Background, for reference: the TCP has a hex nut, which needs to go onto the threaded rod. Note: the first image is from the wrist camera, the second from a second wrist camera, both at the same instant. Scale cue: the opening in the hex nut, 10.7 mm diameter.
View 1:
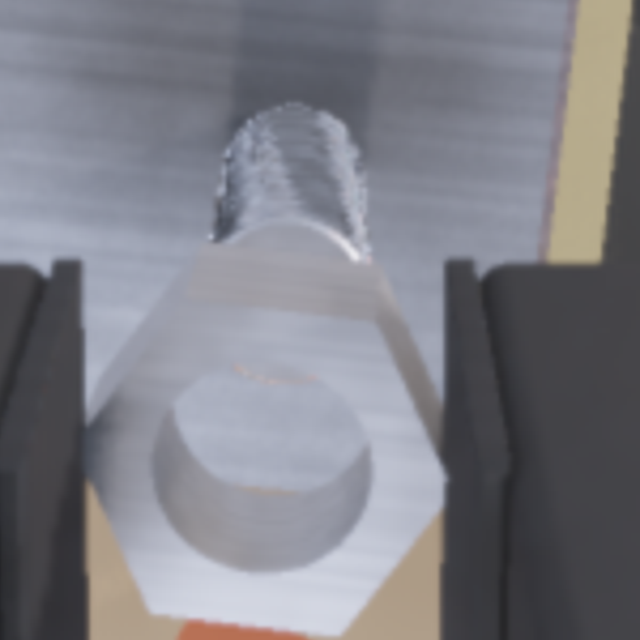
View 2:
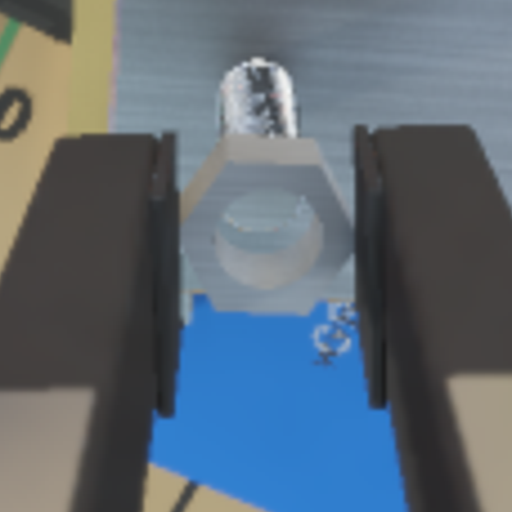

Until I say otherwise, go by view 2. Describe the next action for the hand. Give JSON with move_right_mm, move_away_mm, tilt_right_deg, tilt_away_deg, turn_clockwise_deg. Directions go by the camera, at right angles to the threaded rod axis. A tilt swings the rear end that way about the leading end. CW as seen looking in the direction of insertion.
{"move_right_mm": -0.4, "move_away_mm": 2.4, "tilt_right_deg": -3, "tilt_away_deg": 3, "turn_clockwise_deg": 0}
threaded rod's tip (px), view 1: (286, 302)
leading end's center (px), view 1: (274, 397)
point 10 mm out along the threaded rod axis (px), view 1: (283, 362)
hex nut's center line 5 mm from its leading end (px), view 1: (267, 438)
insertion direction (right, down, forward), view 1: [-0.01, -0.07, 1.00]
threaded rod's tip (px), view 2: (259, 194)
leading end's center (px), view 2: (263, 206)
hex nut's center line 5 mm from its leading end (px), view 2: (266, 225)
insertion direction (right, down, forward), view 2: [-0.04, -0.27, 0.96]
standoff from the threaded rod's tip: 8.4 mm
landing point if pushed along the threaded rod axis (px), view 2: (262, 173)
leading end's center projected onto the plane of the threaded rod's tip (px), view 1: (278, 345)

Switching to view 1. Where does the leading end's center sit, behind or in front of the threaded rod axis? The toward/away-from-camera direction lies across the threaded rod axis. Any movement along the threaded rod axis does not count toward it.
behind

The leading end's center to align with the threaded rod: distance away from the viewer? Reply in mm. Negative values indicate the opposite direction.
-2.5
